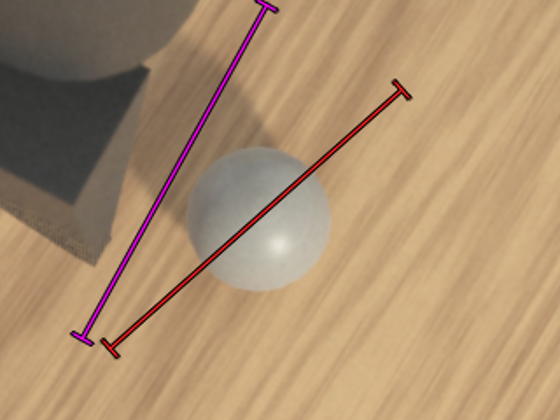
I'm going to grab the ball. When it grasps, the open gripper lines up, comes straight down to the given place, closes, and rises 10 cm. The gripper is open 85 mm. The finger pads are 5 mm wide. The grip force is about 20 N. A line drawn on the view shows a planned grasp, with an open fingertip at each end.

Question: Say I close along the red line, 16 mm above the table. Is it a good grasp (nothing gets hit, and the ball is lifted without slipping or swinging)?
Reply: Yes
